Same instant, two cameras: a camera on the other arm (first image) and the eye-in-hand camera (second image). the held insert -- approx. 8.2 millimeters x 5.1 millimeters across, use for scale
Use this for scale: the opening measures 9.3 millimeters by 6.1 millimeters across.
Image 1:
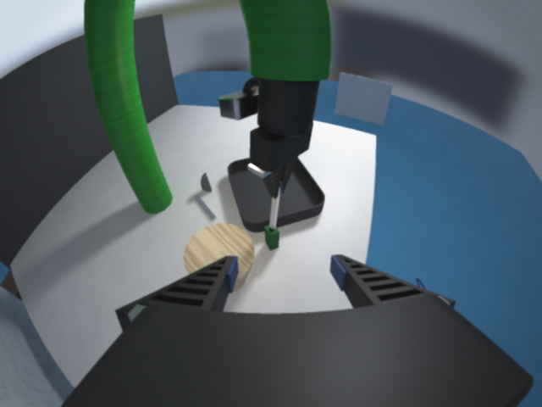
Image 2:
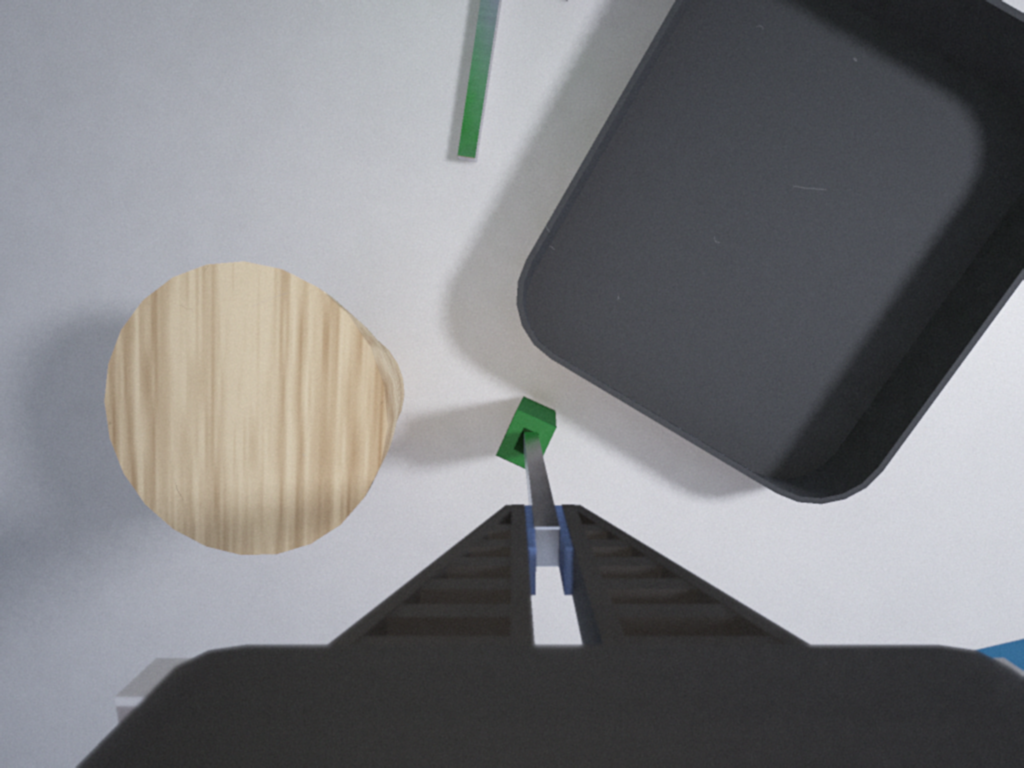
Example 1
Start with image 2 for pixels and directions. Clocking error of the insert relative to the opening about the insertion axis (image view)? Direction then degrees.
CCW 24 deg
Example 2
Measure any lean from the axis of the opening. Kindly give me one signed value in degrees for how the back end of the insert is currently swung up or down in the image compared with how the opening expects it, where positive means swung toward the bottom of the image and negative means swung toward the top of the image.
+2°
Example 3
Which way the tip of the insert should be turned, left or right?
It should be turned to the right.
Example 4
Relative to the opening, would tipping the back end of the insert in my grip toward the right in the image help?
No
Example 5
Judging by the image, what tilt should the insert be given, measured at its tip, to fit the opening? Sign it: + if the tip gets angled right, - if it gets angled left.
5°
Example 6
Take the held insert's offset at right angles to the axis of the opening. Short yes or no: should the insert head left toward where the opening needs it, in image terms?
Yes
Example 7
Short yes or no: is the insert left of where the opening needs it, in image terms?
No
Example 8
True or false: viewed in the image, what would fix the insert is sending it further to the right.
False
